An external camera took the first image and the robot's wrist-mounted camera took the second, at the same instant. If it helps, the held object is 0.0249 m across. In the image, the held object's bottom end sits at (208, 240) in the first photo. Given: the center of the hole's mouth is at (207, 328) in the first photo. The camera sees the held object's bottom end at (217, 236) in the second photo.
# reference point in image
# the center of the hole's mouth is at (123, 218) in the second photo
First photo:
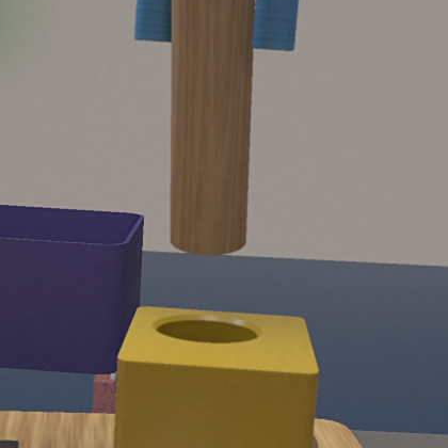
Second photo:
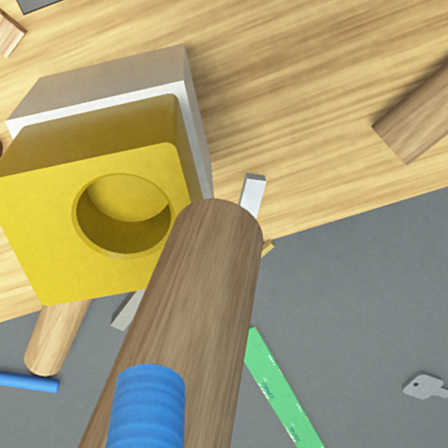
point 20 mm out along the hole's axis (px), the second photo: (115, 257)
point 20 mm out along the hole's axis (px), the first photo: (211, 262)
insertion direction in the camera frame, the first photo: [-0.05, 0.99, 0.16]
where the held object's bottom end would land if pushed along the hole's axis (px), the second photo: (213, 195)
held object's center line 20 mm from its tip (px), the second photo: (203, 285)
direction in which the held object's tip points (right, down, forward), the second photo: [0.23, -0.53, 0.82]
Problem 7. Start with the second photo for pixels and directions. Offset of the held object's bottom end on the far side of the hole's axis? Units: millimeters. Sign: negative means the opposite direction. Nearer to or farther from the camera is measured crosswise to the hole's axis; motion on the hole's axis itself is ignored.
-10
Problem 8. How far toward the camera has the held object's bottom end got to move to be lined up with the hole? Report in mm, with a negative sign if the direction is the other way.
-10
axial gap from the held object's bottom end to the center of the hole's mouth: 22 mm
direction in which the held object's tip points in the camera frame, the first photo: [-0.01, 0.93, 0.37]
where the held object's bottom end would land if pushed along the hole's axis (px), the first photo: (204, 305)
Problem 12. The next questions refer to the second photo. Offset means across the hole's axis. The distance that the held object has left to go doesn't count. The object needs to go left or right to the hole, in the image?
Left
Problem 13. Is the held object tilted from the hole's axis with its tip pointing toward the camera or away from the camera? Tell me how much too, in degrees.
2° toward
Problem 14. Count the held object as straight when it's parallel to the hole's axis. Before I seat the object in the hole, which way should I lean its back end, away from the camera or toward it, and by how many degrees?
Toward the camera, by 2 degrees.
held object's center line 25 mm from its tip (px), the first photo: (209, 167)
